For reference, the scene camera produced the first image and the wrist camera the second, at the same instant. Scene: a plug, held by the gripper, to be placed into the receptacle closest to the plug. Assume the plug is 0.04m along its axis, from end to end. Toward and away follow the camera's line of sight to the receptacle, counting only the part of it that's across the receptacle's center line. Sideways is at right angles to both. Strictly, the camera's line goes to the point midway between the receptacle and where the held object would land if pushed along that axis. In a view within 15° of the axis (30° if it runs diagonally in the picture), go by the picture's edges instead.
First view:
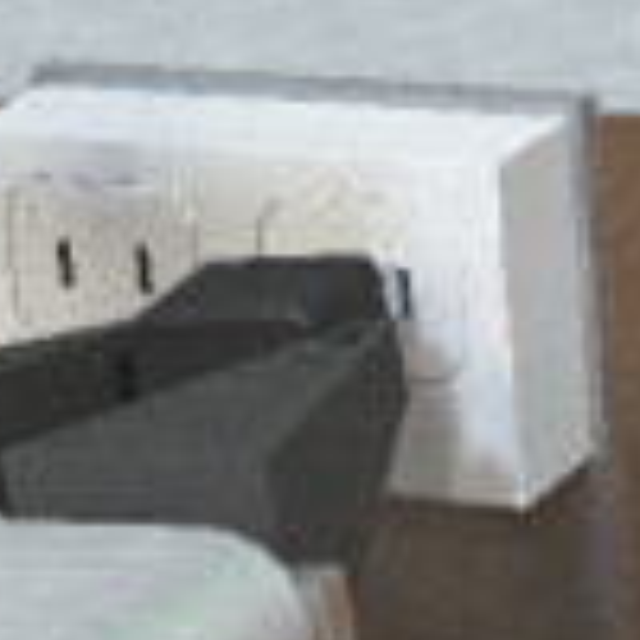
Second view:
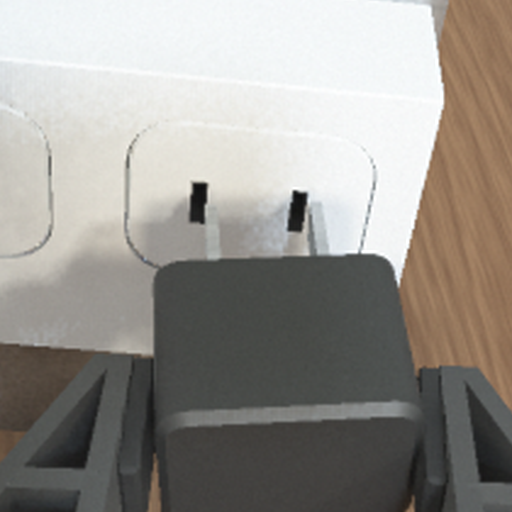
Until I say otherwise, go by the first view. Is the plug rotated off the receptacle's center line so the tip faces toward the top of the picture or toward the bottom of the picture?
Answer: Up

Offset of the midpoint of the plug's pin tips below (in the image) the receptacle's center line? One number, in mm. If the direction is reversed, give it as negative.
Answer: -1.2

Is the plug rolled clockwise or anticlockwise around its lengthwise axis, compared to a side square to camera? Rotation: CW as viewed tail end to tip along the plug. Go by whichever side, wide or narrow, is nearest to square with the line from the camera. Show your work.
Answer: Across its tip, its midline runs from (348, 262) to (356, 307)
Square to the camera, that would run from (337, 266) to (367, 303)
So it's rolled about 33° clockwise
=> Clockwise

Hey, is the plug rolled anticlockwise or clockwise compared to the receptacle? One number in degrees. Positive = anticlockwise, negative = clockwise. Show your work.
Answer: Across its tip, its midline runs from (348, 262) to (356, 307)
Matched to the receptacle, that would run from (350, 262) to (354, 307)
So it's rolled about 5° anticlockwise
=> 5

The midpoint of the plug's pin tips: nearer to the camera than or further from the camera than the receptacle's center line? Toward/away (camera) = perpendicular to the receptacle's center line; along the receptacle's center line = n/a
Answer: Nearer

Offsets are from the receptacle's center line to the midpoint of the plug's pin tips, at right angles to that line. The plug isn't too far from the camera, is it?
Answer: No, it isn't.

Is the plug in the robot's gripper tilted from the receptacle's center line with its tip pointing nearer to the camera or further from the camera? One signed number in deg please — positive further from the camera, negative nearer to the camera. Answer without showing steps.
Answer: 4

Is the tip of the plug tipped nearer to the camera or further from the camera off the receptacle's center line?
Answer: Further
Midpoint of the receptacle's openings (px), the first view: (361, 290)
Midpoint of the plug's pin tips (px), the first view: (352, 285)
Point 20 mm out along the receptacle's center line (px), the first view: (288, 339)
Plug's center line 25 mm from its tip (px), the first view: (274, 349)
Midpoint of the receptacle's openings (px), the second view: (248, 207)
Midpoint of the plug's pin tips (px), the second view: (262, 220)
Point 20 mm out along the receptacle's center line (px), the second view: (243, 318)
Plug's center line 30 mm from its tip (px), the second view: (282, 406)
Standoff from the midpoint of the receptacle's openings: 5.4 mm
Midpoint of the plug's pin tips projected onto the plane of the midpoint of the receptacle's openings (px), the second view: (263, 192)
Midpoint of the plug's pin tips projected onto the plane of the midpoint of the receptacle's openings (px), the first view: (371, 272)

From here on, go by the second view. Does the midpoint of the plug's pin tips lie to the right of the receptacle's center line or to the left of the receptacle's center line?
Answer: Right

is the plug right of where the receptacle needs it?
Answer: yes
